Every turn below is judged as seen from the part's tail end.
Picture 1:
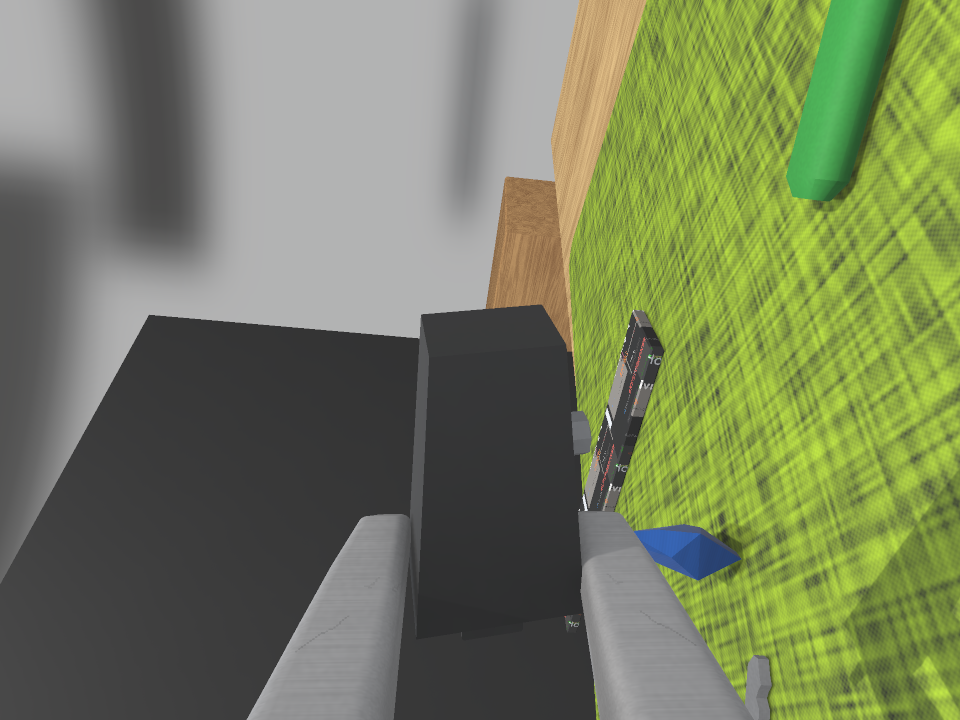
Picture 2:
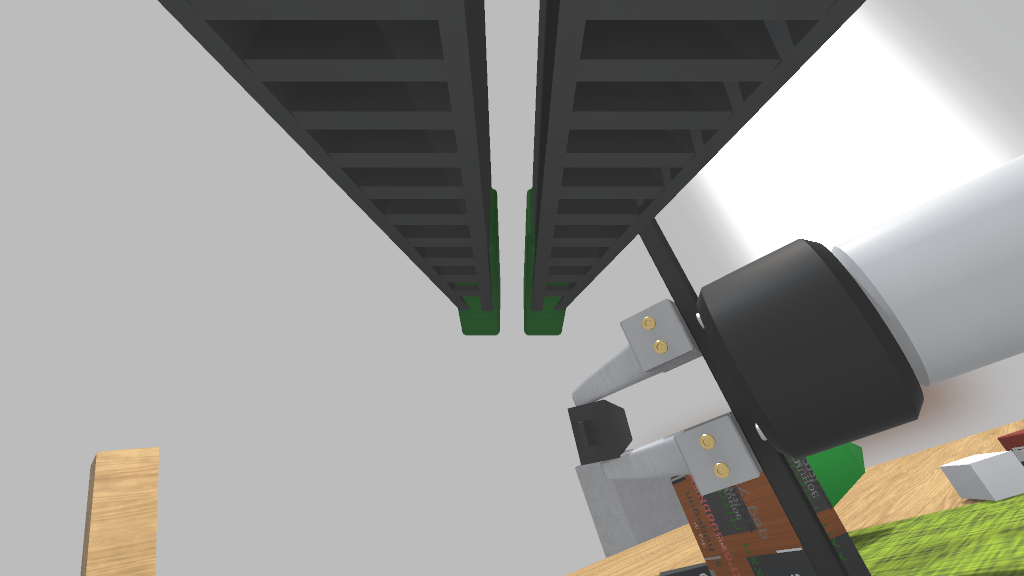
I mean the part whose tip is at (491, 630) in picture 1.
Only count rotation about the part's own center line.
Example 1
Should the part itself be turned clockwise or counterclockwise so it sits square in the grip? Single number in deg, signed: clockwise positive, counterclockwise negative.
+9.1

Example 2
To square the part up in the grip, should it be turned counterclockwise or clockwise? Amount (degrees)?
Clockwise, 9.1°
